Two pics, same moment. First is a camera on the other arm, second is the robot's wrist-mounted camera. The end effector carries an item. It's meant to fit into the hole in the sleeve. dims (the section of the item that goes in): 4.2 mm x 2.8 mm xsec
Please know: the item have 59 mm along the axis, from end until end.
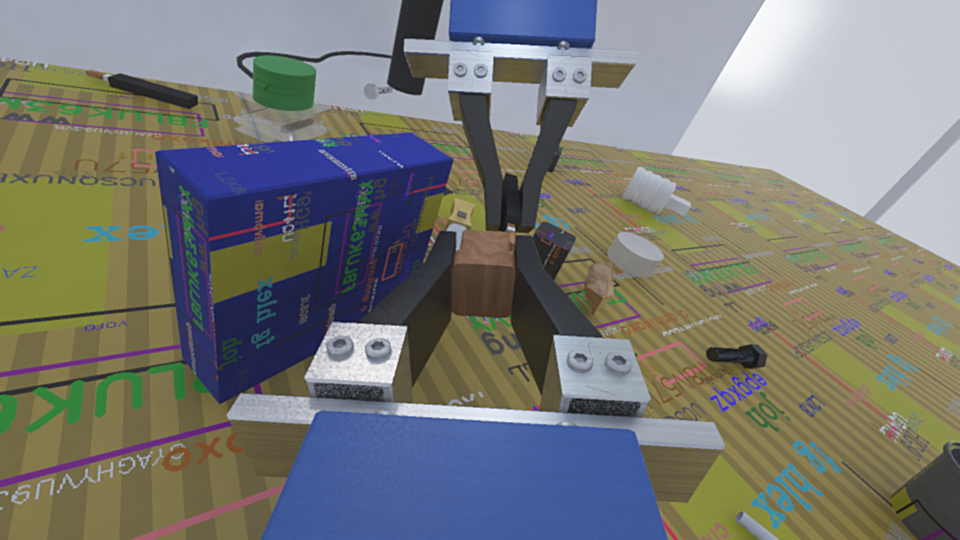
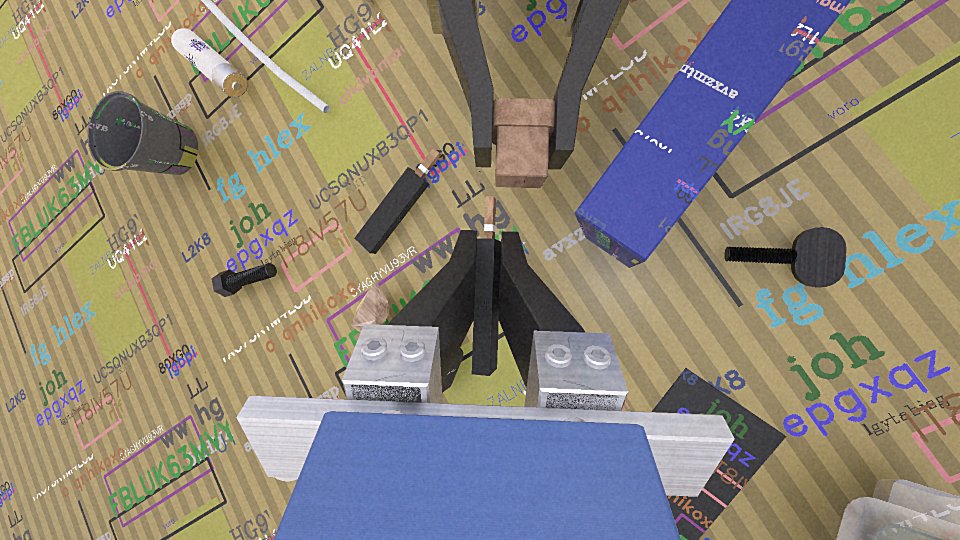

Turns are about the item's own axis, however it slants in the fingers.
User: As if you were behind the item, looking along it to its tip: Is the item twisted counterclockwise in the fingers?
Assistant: Yes
